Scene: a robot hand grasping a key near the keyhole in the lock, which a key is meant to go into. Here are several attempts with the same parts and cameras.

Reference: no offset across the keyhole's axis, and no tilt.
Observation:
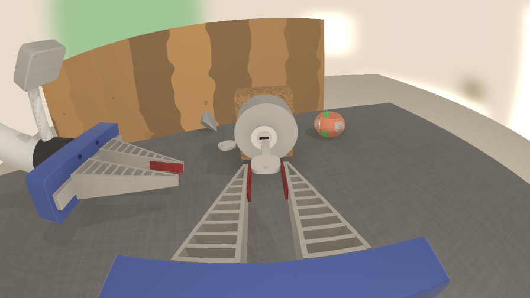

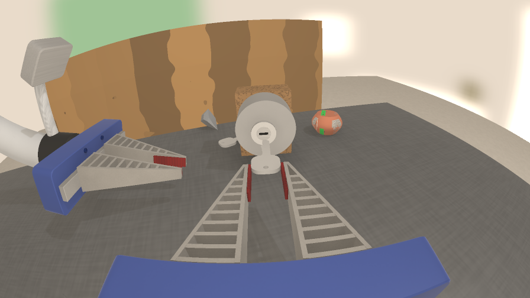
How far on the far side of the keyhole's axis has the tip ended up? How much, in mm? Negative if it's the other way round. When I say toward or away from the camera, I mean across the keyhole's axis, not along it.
0.0
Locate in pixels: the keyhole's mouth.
(263, 133)

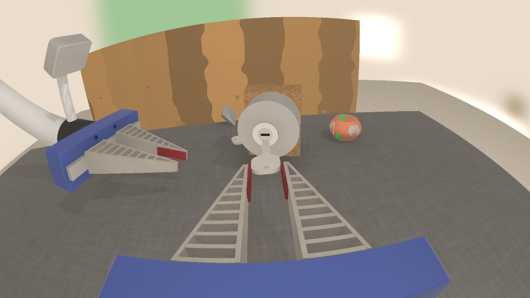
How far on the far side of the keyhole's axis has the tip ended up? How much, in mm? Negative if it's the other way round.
1.0
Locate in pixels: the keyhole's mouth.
(265, 134)

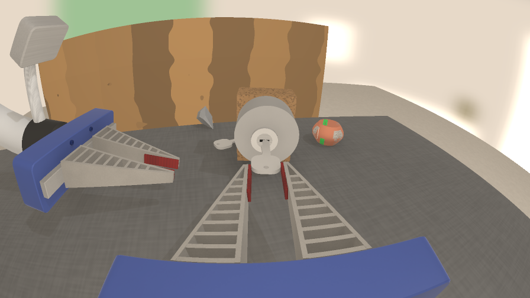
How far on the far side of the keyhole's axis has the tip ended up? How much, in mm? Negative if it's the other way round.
-0.1
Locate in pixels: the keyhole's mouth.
(264, 140)

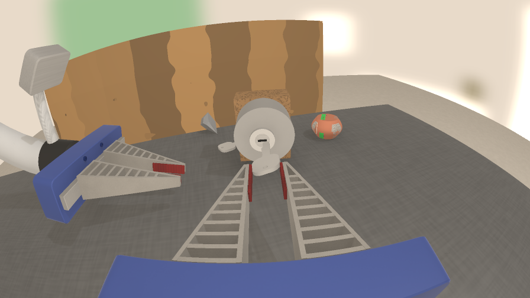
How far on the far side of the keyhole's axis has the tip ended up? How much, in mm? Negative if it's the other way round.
-3.5
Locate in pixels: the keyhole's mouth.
(262, 140)

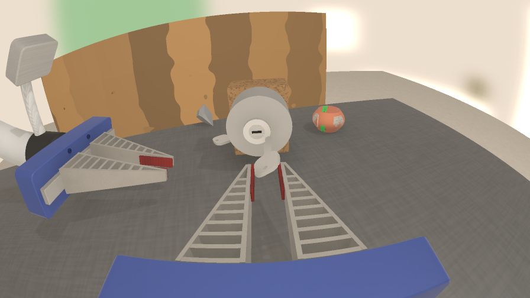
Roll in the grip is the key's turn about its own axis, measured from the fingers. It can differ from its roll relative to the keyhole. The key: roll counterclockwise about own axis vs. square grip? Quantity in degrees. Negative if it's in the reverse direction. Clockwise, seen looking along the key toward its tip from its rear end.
31
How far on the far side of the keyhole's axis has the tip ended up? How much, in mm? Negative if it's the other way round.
6.0
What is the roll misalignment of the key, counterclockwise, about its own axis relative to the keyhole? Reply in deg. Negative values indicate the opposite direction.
31
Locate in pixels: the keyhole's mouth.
(256, 132)
